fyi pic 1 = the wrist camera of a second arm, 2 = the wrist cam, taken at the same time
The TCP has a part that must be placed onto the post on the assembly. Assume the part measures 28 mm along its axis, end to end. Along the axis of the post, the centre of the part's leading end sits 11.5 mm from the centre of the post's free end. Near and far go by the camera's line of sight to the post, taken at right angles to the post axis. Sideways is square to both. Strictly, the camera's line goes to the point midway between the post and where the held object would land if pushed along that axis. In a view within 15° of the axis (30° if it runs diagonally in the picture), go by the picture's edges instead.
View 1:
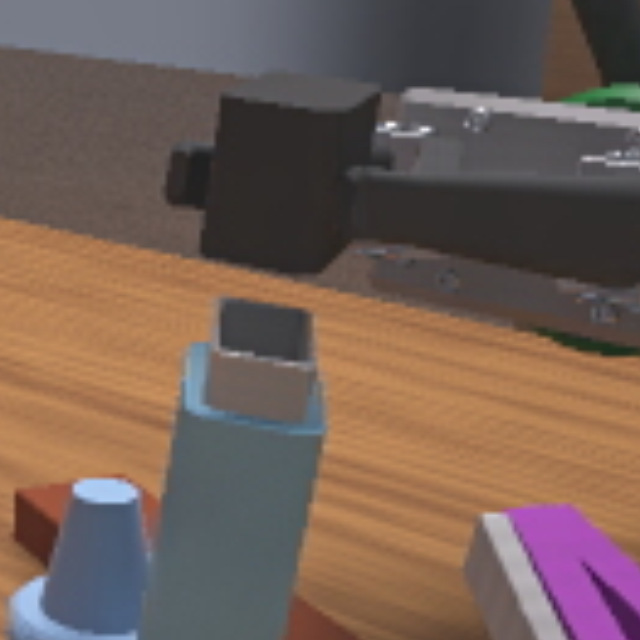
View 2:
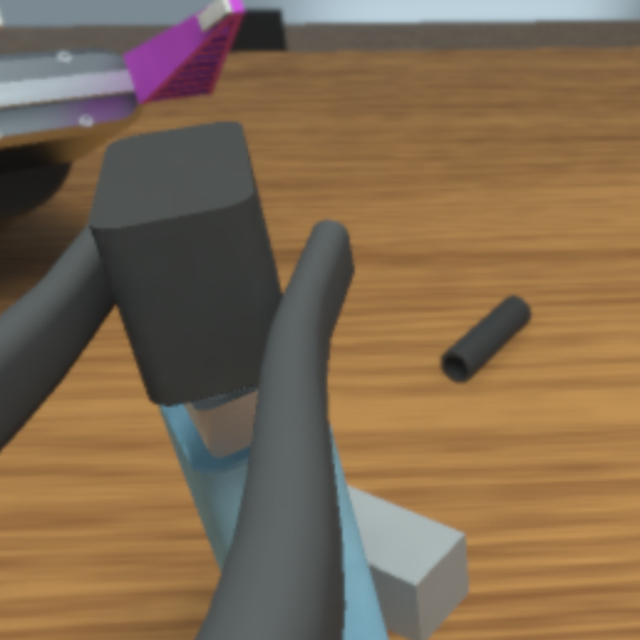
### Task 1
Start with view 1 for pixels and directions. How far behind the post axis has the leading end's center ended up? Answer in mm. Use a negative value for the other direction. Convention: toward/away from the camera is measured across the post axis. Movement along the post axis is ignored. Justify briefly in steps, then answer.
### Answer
View 1: leading end at [279, 245], post at [263, 330]
View 2: leading end at [220, 328], post at [219, 349]
Let g be the gap along the axis, d the offset away from view 1's camera, and s the offset to the right in view 1
s ≈ 0.0 mm
In view 1 it looks 15.1 mm out along the axis: 0.96 g + 0.28 d = 15.1
In view 2 it looks 3.0 mm out along the axis: 0.87 g - 0.49 d - 0.04 s = 3.0
Solving: g = 11.5 mm, d = 14.4 mm
Answer: 14.4

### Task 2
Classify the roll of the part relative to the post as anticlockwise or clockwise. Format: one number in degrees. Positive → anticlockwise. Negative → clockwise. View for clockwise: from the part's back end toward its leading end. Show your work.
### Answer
Across its leading end, its midline runs from [222, 234] to [339, 256]
Matched to the post, that would run from [220, 237] to [340, 253]
So it's rolled about 14° clockwise
Answer: -14

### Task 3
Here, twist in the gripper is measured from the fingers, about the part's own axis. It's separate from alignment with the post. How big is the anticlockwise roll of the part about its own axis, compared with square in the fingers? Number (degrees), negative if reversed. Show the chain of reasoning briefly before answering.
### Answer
Across its leading end, its midline runs from [222, 234] to [339, 256]
Square in the fingers, that would run from [232, 231] to [330, 260]
So it's rolled about 22° anticlockwise
Answer: 22

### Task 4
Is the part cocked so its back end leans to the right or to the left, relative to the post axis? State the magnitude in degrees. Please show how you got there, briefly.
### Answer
Leading end at [279, 245]
20 mm back along its center line: [297, 133]
If it were straight, that would be at [301, 134]
The difference has a component of 3.3 px to the left
At about 6.07 px/mm, that's 3.3 / 6.07 = 0.5 mm
Its back end leans asin(0.5 / 20) = 1° that way, so its leading end points to the right
Answer: 1° left
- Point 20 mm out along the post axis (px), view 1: [285, 216]
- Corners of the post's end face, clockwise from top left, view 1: [216, 294], [311, 309], [317, 370], [211, 352]
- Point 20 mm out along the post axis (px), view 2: [186, 249]
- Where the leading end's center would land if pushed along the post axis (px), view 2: [239, 387]
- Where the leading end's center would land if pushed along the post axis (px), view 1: [268, 307]
